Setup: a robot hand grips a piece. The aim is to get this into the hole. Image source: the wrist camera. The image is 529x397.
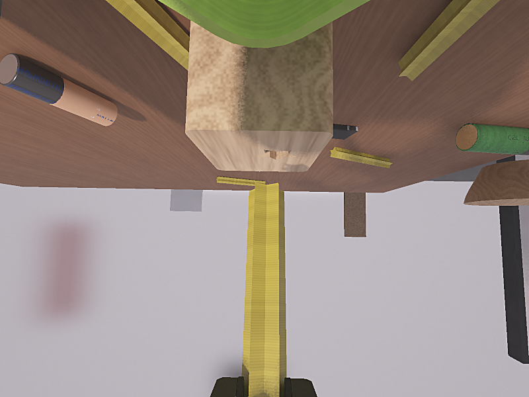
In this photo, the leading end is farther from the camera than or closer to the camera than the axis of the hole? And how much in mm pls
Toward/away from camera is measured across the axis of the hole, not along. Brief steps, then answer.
Leading end at (266, 189), hole at (276, 154)
Gap along the axis ≈ 10.8 mm
Pushed straight in, it lands at (267, 149)
Its miss has a component of 4.9 px closer to the camera
Scale that way ≈ 0.93 px/mm
Offset = 4.9 / 0.93 = 5.3 mm
So: closer, 5.3 mm
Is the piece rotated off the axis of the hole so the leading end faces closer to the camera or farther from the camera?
farther
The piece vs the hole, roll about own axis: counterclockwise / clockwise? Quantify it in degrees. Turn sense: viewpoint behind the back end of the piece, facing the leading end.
0°
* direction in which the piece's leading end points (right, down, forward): [0.02, -0.93, 0.37]
